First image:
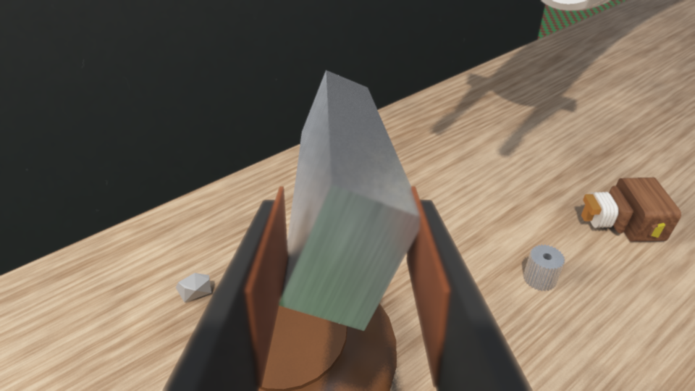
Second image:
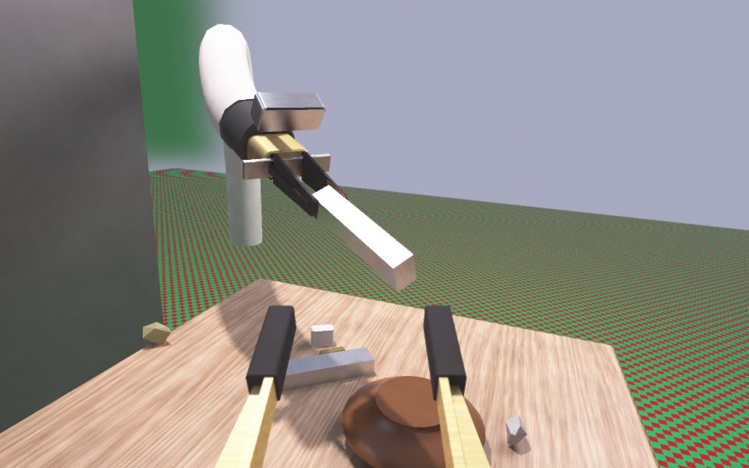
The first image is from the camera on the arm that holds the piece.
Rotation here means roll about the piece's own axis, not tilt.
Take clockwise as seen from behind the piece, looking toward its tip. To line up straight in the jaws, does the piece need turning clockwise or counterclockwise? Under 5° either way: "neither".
counterclockwise
